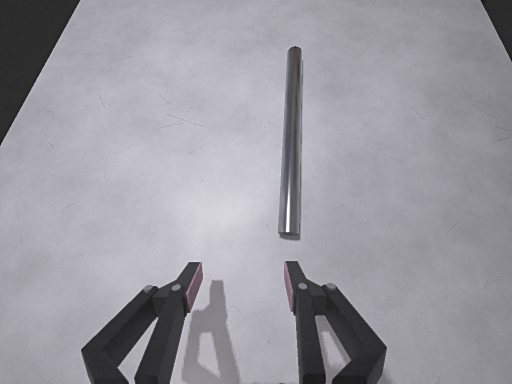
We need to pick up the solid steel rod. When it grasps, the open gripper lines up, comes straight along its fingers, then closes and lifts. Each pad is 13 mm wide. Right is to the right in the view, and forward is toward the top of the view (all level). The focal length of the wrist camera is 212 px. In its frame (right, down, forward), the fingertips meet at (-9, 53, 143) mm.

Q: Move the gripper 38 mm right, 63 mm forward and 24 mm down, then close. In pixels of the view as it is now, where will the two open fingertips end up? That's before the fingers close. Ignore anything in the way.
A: (258, 194) and (320, 193)

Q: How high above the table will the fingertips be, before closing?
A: 16 mm

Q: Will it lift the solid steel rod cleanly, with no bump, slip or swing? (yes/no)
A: no
